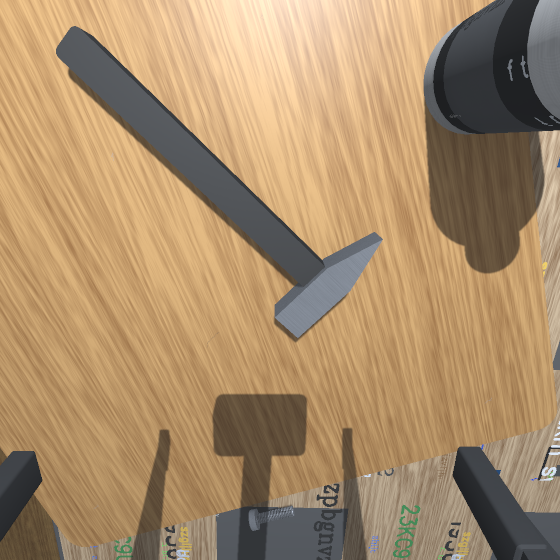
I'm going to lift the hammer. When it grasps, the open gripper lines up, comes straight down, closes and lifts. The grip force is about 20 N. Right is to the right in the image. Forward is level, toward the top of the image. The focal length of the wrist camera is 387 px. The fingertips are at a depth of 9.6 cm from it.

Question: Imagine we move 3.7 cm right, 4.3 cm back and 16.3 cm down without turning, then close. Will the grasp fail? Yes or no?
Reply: Yes
